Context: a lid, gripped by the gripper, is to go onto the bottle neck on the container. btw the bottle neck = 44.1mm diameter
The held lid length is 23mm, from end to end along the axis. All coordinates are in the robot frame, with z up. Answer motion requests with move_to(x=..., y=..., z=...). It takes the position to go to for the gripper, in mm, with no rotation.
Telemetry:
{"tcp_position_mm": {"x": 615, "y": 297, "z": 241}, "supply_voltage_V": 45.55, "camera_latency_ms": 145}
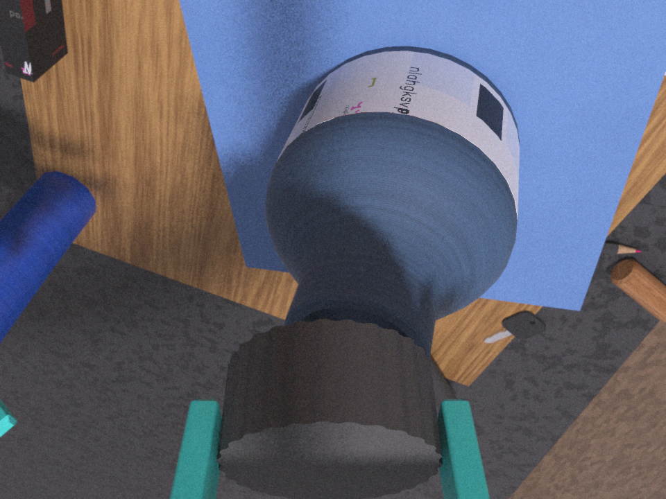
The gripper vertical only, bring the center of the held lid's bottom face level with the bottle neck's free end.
move_to(x=615, y=297, z=219)
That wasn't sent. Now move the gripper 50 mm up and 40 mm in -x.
move_to(x=575, y=297, z=291)
